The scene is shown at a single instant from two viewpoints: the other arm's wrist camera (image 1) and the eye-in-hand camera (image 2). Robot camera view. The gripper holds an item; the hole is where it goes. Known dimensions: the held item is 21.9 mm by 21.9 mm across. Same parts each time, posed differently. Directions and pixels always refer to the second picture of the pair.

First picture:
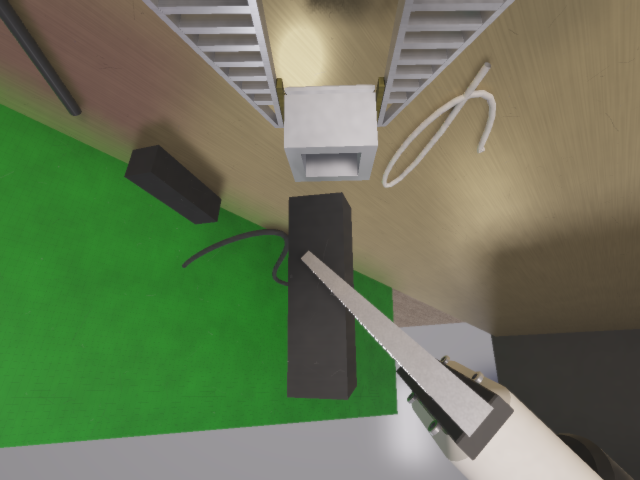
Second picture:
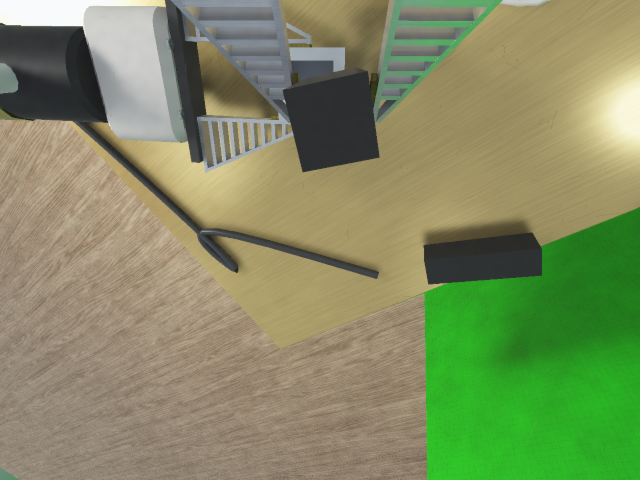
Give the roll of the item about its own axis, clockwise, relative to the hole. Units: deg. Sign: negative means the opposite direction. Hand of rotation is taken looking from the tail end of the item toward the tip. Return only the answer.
-12
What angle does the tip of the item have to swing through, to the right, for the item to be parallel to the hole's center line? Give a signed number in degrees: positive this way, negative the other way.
0
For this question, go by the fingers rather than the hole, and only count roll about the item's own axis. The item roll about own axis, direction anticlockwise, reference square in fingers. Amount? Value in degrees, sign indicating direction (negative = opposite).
12
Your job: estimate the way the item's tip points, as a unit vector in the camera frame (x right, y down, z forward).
[0.03, -0.46, 0.89]

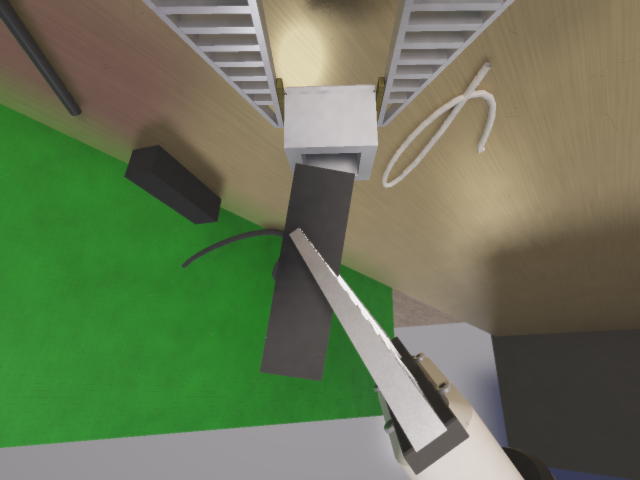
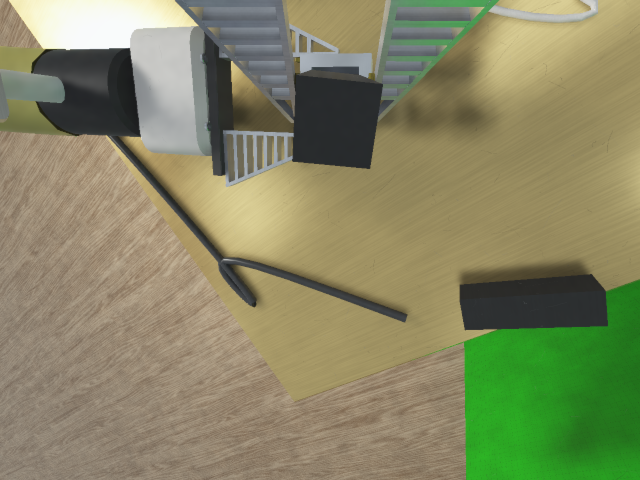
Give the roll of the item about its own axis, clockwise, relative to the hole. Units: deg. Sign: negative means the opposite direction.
5
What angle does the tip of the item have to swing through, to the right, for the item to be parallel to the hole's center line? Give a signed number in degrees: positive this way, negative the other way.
8
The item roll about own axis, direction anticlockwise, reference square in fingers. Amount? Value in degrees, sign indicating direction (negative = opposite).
-5
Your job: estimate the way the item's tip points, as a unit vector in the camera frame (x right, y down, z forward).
[0.00, -0.45, 0.89]

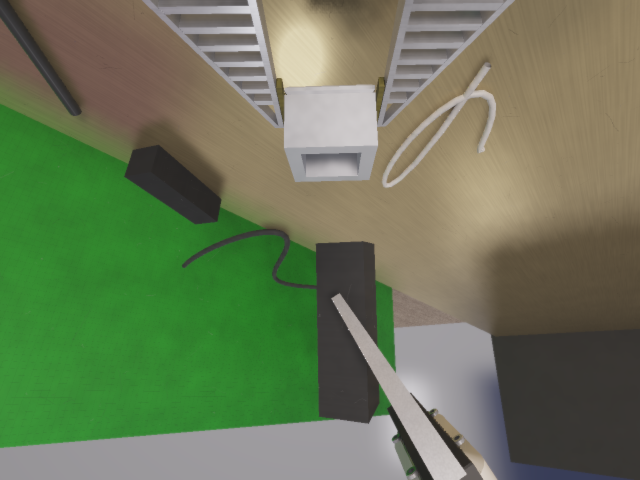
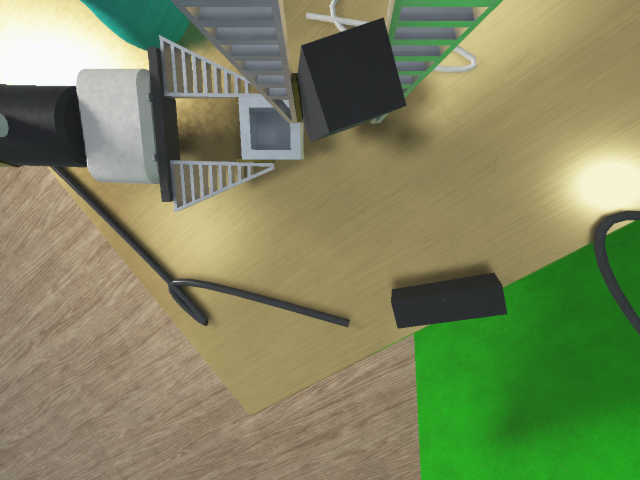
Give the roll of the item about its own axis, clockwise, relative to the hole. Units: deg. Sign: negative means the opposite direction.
-19
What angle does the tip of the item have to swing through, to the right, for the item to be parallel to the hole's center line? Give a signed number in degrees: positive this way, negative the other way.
7
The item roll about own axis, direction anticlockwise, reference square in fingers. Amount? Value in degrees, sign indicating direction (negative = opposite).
19
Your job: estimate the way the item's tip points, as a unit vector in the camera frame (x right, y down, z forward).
[-0.12, -0.23, 0.97]

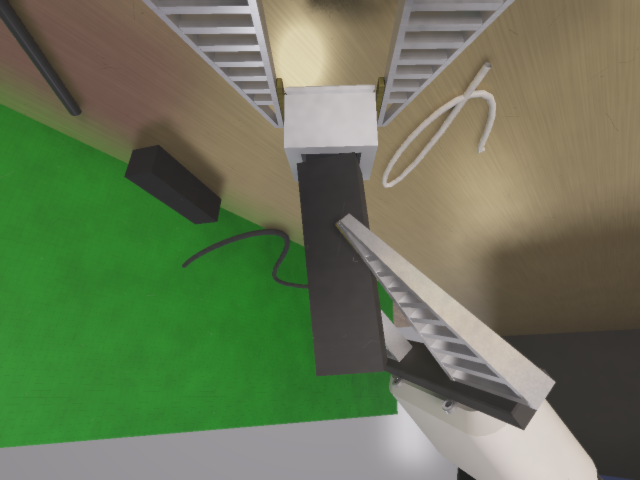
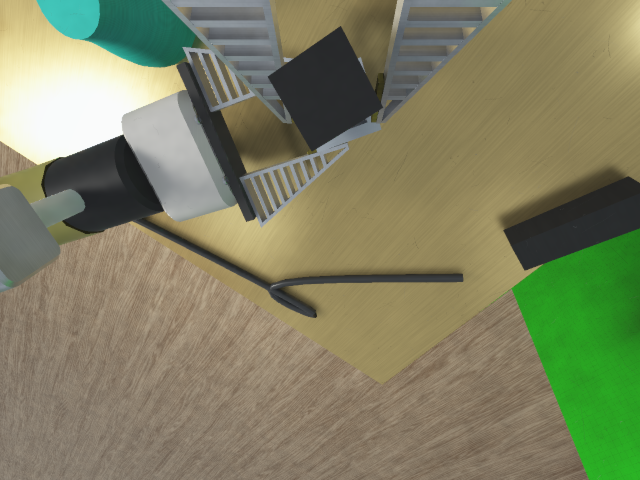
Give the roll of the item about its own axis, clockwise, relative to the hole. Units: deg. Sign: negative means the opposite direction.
-11
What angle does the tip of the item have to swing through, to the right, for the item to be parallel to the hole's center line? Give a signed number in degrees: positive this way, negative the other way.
-2
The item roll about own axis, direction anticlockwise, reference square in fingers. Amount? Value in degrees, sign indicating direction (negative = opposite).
31
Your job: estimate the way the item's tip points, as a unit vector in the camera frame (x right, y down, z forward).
[0.07, -0.31, 0.95]

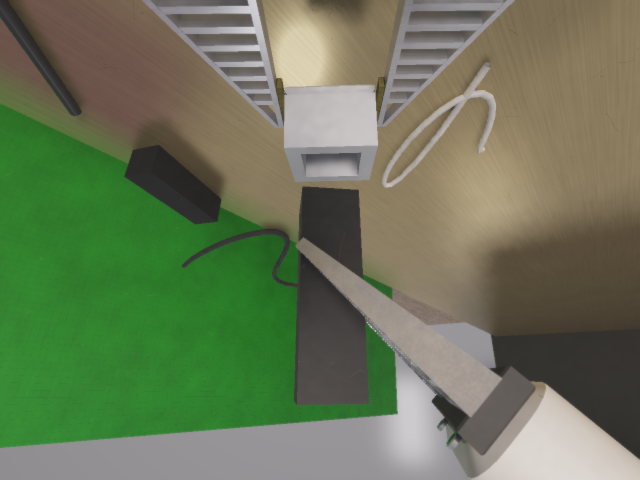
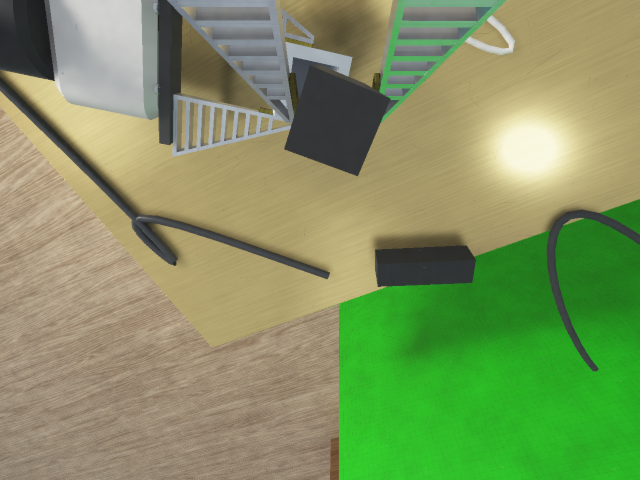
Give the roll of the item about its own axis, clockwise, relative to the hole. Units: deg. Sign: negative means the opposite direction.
9
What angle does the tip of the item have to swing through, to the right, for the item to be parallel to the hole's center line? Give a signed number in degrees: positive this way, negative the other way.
-11
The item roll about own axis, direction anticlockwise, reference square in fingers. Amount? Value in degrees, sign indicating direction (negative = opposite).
-20
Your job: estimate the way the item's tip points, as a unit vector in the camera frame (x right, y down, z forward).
[0.00, -0.45, 0.89]
